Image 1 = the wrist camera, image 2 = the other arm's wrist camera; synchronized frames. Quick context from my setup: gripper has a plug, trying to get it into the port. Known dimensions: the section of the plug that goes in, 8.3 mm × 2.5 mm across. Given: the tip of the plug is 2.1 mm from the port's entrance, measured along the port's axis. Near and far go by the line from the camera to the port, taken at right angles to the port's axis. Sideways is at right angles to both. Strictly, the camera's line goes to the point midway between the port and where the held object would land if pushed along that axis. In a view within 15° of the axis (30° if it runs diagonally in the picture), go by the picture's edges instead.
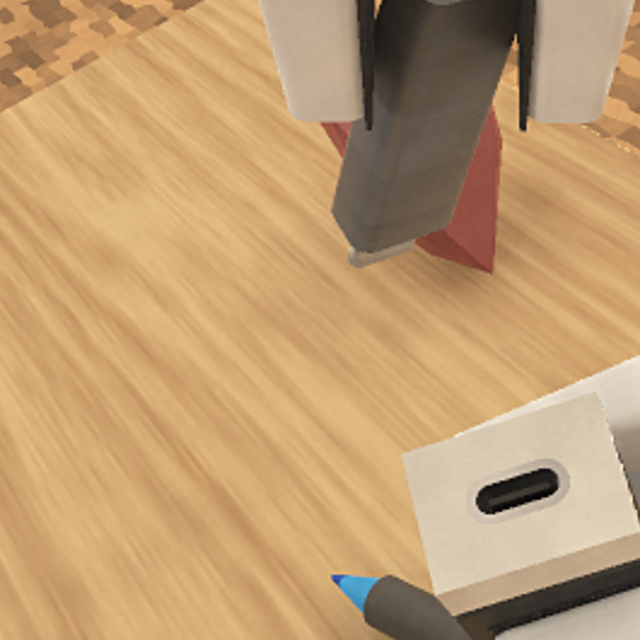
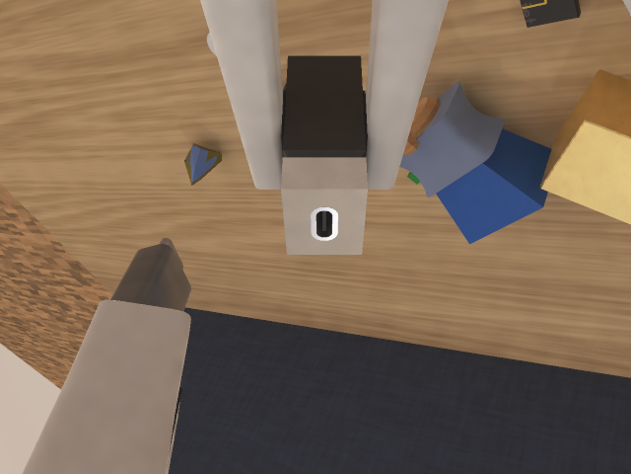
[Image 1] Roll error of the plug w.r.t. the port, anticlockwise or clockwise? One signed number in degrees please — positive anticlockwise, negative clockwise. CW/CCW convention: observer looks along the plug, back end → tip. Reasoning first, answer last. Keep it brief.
Across its tip, its midline runs from (348, 263) to (411, 241)
Matched to the port, that would run from (345, 254) to (414, 249)
So it's rolled about 17° anticlockwise
Answer: 17

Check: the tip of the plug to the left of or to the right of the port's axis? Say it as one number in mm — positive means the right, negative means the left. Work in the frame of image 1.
-0.3

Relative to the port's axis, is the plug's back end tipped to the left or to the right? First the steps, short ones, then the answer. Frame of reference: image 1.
Tip at (380, 252)
30 mm back along its center line: (431, 77)
If it were straight, that would be at (297, 105)
The difference has a component of 131.3 px to the right
At about 10.23 px/mm, that's 131.3 / 10.23 = 12.8 mm
Its back end leans asin(12.8 / 30) = 25° that way, so its tip points to the left
Answer: right

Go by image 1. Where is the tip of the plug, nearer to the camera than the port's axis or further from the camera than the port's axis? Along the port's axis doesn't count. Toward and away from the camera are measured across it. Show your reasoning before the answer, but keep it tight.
Image 1: tip at (380, 252), port at (517, 491)
Image 2: tip at (172, 253), port at (324, 224)
Let g be the gap along the axis, d the offset away from image 1's camera, and s the offset to the right in image 1
s ≈ -0.3 mm
In image 1 it looks 31.2 mm out along the axis: 0.38 g + 0.92 d = 31.2
In image 2 it looks 6.2 mm out along the axis: 0.8 g + 0.13 d - 0.58 s = 6.2
Solving: g = 2.2 mm, d = 33.0 mm
Answer: further

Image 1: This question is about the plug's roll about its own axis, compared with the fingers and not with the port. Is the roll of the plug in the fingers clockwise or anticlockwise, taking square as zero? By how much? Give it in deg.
anticlockwise, 30°
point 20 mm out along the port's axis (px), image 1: (477, 418)
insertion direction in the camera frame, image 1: [0.22, 0.45, 0.86]
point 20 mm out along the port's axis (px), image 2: (324, 311)
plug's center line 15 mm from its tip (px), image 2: (154, 293)
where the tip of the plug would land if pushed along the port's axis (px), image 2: (173, 245)
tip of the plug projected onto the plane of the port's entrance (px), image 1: (385, 260)

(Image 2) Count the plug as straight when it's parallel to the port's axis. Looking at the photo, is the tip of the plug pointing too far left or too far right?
It's pointing too far right.

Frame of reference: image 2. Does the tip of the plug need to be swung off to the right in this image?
No.
